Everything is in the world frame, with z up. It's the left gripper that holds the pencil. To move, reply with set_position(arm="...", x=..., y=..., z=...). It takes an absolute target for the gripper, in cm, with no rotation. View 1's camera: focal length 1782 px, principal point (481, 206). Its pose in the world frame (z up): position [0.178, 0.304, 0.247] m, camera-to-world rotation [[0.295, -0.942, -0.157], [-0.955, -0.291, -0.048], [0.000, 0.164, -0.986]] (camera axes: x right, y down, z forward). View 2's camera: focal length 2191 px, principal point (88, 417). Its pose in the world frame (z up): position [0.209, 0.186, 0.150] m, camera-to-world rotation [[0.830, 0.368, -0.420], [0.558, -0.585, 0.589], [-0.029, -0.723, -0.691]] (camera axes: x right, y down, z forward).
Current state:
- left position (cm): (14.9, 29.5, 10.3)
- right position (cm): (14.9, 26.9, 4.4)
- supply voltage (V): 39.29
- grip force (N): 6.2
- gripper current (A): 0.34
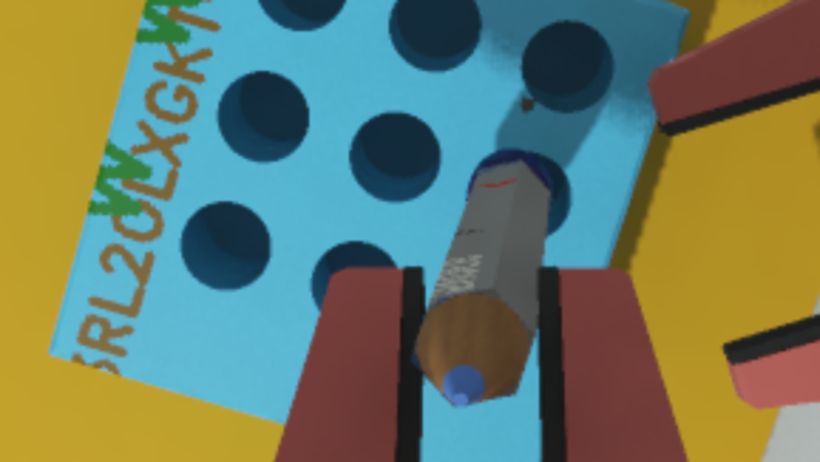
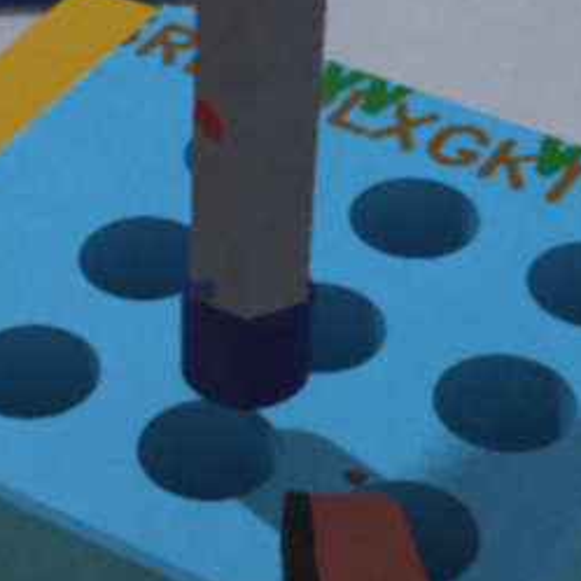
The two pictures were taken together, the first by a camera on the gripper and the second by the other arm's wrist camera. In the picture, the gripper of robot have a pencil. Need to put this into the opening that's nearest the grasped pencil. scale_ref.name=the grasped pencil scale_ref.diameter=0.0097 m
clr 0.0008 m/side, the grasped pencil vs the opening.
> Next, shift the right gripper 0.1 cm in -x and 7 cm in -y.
set_position(arm="right", x=14.8, y=19.9, z=4.4)
